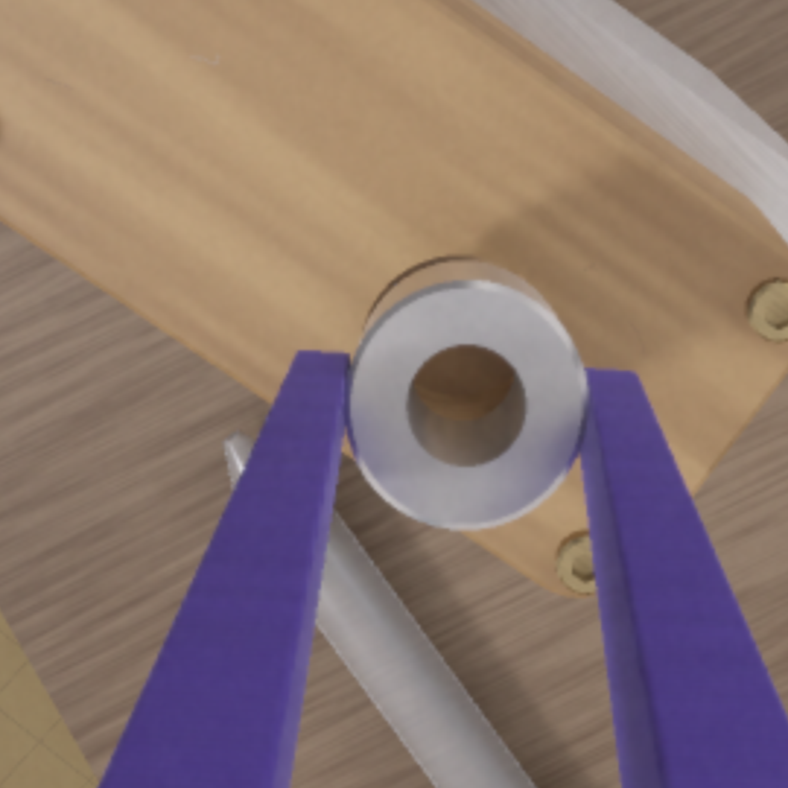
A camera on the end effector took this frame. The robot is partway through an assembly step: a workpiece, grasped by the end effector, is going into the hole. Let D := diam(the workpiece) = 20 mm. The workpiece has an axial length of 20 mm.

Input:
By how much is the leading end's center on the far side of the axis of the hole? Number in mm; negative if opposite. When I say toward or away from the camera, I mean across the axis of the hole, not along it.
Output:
-3
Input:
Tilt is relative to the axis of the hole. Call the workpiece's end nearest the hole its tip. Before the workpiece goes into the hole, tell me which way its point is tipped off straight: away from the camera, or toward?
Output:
Away
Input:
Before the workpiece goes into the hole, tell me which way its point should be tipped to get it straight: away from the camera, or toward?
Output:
Toward
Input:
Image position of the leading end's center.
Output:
[462, 367]
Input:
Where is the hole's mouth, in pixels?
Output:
[459, 350]
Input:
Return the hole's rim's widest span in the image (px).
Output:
197 px
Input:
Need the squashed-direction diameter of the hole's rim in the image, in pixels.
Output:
188 px
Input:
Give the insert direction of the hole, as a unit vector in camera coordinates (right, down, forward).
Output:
[-0.03, -0.12, 0.99]
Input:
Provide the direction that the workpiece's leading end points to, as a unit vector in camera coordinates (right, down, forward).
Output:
[-0.04, 0.09, 1.00]
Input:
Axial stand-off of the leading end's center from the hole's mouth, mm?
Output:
13 mm
